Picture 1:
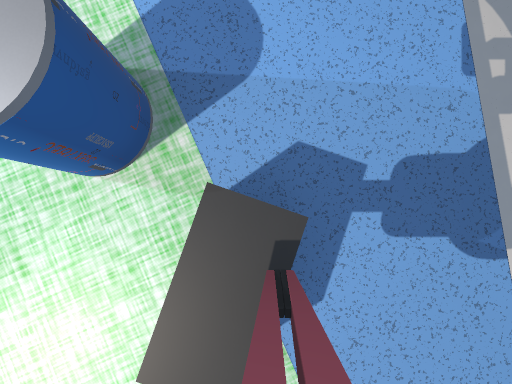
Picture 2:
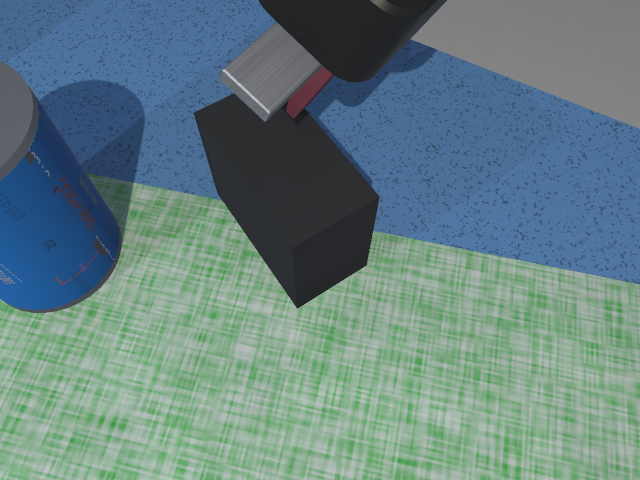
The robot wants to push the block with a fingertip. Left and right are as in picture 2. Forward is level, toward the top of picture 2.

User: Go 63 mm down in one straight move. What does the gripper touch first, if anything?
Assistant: The block
